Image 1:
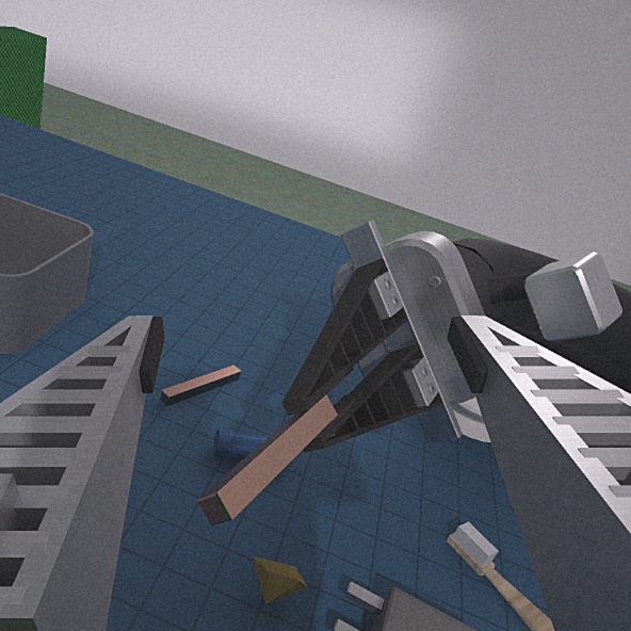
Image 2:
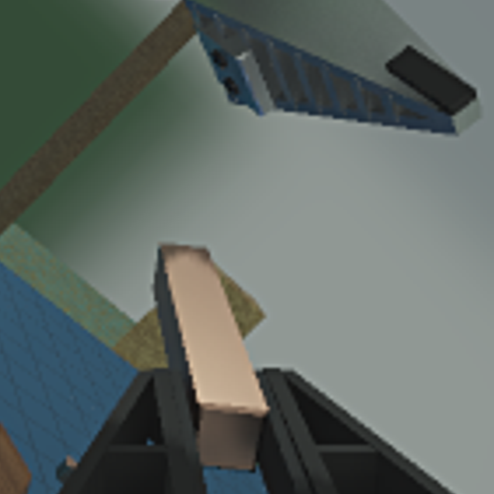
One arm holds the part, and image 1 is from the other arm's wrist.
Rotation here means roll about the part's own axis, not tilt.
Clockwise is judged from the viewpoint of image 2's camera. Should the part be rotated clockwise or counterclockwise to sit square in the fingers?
Counterclockwise

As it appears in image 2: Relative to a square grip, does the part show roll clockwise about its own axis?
Yes

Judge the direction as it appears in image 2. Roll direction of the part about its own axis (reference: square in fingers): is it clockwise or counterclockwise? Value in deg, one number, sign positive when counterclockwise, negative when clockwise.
-7
